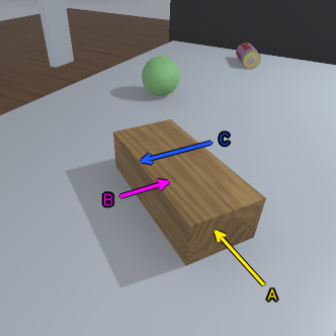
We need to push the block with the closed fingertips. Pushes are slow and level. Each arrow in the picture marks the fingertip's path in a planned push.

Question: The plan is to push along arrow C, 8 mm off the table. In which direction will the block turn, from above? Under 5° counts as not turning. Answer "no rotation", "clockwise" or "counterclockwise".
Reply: counterclockwise
